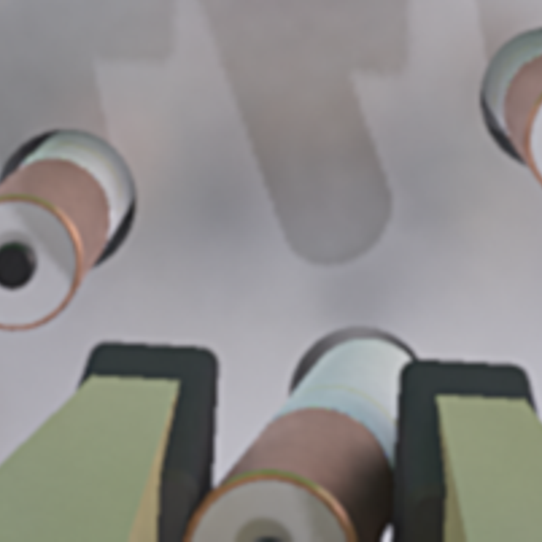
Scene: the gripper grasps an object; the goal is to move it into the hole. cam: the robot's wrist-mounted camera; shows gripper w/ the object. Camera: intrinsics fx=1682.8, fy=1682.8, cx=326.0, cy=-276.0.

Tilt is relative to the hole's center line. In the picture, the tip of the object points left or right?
right
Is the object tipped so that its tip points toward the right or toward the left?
Its tip points toward the right.
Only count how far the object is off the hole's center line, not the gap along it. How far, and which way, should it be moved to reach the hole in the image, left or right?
0.7 mm left
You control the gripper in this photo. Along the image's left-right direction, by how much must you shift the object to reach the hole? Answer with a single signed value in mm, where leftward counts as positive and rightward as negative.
+0.7 mm
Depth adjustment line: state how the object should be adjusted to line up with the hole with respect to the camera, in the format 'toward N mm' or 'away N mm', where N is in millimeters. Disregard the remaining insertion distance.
away 4.7 mm
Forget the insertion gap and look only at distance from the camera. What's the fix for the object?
Move it away from the camera.
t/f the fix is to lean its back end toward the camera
false
